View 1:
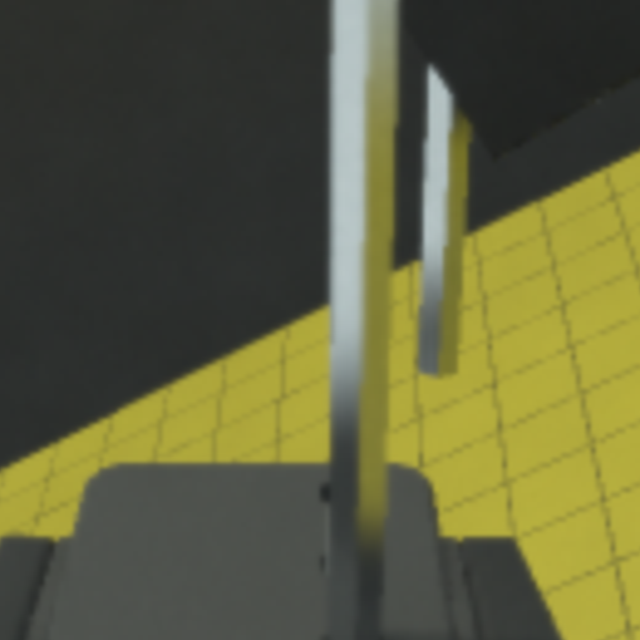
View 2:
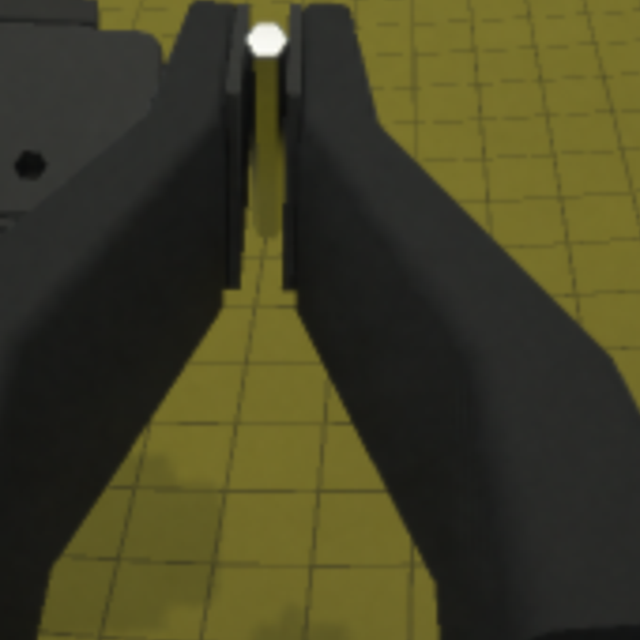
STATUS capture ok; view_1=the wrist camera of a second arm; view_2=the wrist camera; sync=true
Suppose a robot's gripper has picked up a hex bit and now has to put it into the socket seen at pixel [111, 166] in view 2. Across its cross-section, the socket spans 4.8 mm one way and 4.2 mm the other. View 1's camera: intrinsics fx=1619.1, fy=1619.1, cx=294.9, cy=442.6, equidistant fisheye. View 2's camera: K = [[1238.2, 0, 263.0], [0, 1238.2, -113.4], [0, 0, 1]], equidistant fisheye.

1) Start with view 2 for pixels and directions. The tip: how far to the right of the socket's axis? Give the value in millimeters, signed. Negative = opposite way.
18.8

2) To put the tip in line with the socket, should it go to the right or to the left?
Left

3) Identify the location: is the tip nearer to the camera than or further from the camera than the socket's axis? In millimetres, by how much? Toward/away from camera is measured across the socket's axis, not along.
12.7 mm nearer

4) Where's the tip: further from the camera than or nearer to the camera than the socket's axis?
Nearer

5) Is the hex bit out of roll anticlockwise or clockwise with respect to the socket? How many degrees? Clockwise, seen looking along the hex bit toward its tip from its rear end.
Unclear from this view: probably between 8.0° clockwise and 20.0° anticlockwise. A closer look or another angle would help.
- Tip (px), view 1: (437, 370)
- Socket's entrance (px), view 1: (345, 493)
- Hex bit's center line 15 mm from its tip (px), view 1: (444, 214)
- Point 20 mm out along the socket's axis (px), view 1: (348, 257)
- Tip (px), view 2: (268, 225)
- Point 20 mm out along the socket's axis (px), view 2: (91, 101)
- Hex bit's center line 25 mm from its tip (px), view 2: (267, 149)
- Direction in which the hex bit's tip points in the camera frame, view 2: [0.01, 0.58, 0.81]
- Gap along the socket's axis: 1.6 mm
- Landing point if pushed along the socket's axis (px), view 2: (268, 229)
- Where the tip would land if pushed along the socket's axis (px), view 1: (436, 386)

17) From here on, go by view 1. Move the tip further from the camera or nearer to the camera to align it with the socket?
Nearer

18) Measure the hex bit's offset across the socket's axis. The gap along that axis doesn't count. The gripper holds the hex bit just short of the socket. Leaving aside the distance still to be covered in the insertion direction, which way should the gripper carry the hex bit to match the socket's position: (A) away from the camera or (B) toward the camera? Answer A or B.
B
